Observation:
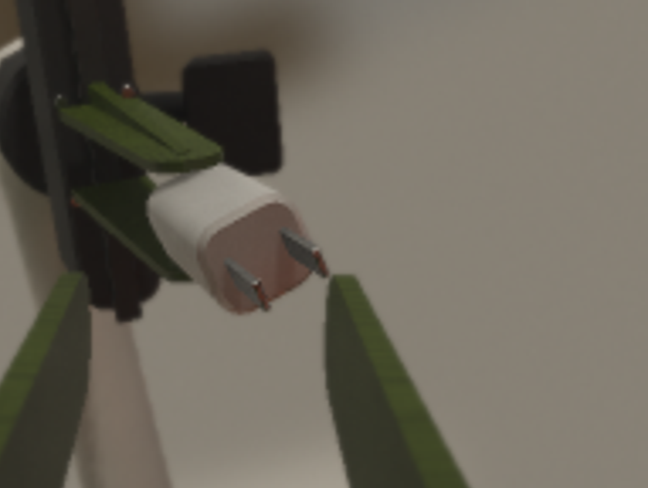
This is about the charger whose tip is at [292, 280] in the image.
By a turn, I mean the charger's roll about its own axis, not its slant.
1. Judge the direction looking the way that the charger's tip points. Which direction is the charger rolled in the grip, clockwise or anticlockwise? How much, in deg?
clockwise, 18.7°
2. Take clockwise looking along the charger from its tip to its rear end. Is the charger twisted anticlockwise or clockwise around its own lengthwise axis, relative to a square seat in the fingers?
anticlockwise
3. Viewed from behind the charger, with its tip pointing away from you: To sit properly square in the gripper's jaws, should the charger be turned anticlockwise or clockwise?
anticlockwise
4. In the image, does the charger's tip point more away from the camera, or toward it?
toward
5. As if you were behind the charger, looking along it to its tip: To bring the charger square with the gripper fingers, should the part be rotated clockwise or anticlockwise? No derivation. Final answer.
anticlockwise
